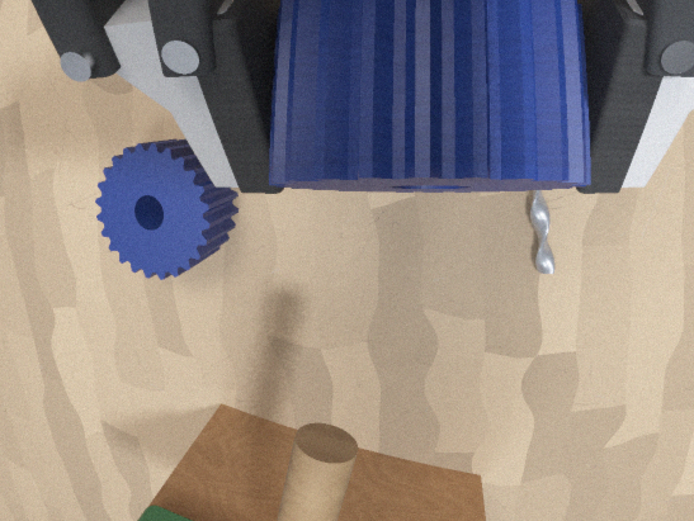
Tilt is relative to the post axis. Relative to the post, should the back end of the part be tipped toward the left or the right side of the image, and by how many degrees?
Toward the right side, 16 degrees
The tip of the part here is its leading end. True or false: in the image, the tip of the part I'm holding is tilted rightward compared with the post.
True
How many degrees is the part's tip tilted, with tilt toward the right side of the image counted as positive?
16°
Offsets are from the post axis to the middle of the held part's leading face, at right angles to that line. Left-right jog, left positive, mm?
4.4 mm
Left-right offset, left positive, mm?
-4.4 mm
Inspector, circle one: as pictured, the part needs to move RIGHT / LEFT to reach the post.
Left
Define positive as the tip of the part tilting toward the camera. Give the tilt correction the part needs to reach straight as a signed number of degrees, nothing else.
-11
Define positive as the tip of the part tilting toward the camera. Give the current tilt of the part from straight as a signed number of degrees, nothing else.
11
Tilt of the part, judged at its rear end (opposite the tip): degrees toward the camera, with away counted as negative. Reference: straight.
-11°
